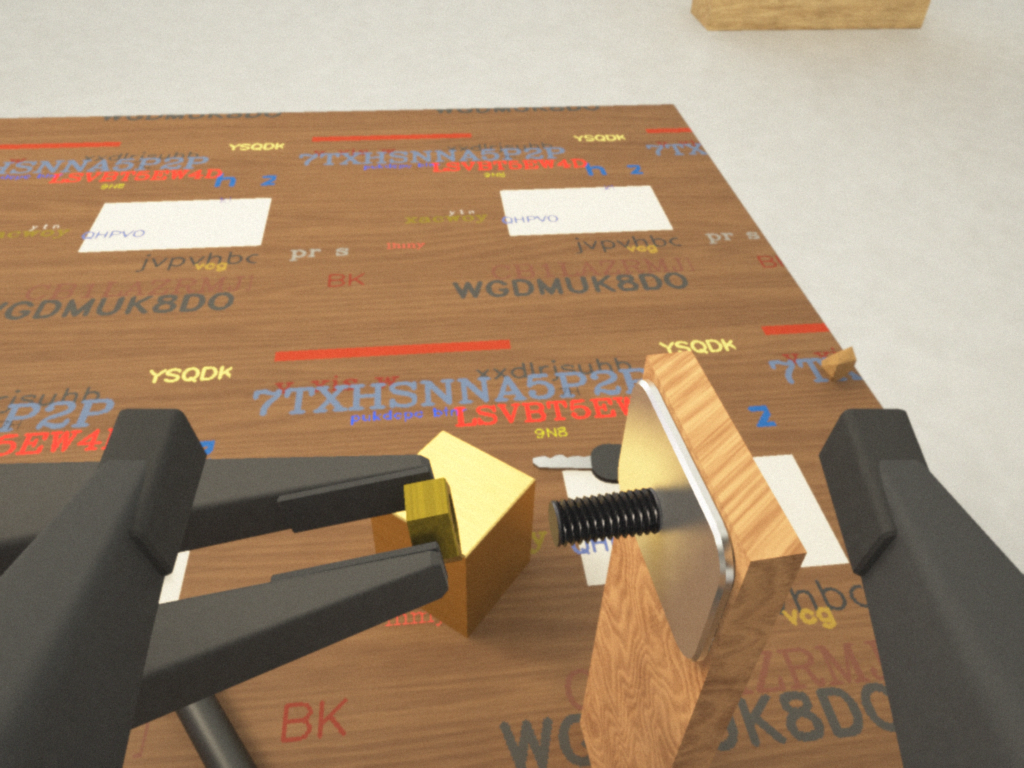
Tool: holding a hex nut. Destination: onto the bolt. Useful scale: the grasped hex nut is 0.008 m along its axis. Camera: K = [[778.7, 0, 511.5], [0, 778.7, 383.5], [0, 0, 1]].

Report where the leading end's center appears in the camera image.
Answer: (454, 519)
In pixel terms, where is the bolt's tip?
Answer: (553, 524)
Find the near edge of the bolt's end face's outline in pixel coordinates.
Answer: (557, 523)
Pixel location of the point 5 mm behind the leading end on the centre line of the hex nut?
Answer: (430, 523)
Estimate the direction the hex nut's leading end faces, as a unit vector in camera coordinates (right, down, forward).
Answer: [0.98, -0.19, 0.04]
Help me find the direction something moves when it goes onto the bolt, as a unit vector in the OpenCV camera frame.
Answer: [0.98, -0.11, 0.16]
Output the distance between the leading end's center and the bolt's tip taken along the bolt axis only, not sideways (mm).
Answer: 19.8 mm
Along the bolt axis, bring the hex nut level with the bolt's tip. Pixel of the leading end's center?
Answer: (548, 506)
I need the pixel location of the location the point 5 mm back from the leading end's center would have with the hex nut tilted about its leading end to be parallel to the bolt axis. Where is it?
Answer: (429, 522)
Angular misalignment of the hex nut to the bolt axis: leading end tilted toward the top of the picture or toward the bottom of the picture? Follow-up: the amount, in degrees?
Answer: Up, 3.7 degrees
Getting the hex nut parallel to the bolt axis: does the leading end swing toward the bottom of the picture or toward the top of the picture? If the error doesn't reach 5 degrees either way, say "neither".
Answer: neither
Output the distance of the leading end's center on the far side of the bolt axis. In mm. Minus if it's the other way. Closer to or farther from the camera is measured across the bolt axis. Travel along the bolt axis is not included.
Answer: 2.4
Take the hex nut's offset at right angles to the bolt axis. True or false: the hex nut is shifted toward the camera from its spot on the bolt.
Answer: False
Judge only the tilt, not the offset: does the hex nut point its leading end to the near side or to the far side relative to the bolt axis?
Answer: Near side
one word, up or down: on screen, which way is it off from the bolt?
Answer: up
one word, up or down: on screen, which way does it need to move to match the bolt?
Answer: down
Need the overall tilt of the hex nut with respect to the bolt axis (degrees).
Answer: 8.7 degrees
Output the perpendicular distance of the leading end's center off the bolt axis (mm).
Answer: 4.4 mm
